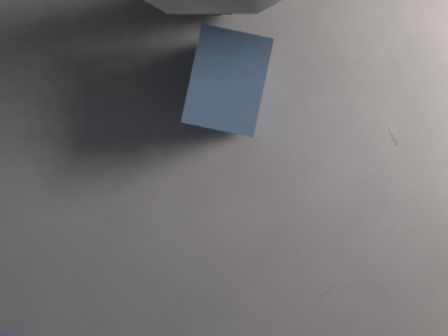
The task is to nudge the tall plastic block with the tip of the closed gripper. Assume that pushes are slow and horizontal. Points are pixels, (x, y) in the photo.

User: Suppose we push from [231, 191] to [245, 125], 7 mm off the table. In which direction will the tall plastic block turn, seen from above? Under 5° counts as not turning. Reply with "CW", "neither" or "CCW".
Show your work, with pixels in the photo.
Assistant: In the photo, it goes mostly up.
The center of mass is at [227, 83].
The push's line passes right of the center of mass.
Pushing up, right of the center of mass, turns it counterclockwise.
Answer: CCW
